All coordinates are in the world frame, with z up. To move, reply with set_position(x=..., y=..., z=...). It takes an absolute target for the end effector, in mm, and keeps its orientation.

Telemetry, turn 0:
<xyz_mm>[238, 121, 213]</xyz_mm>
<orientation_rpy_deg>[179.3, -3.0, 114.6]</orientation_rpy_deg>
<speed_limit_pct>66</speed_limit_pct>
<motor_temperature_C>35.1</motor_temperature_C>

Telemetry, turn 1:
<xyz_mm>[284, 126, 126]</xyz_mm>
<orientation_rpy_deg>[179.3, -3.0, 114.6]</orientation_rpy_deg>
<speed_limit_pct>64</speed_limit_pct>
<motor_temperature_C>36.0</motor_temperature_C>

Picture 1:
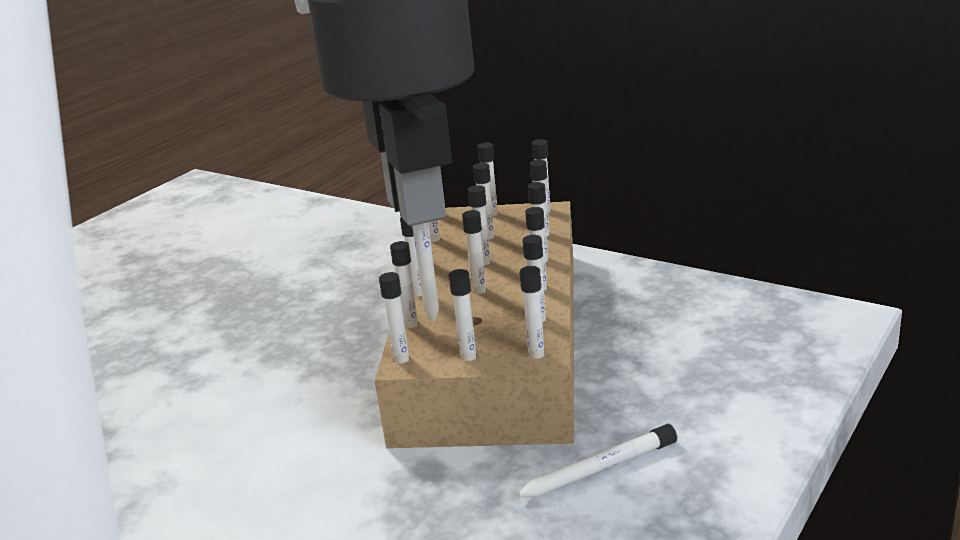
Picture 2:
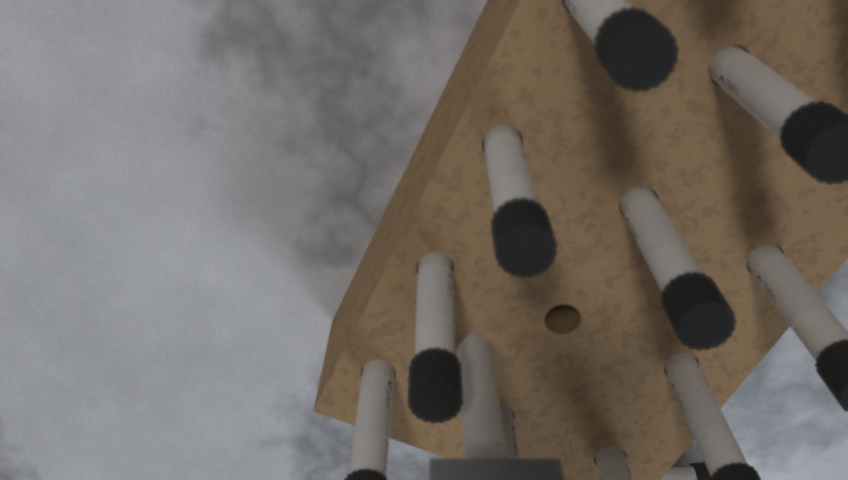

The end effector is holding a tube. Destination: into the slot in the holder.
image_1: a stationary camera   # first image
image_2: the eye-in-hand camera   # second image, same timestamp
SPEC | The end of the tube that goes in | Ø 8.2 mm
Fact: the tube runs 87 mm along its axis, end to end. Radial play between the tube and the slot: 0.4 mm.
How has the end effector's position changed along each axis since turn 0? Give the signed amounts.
[46, 5, -87]
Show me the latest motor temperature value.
36.0 C
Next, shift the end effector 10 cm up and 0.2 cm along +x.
set_position(x=286, y=126, z=226)
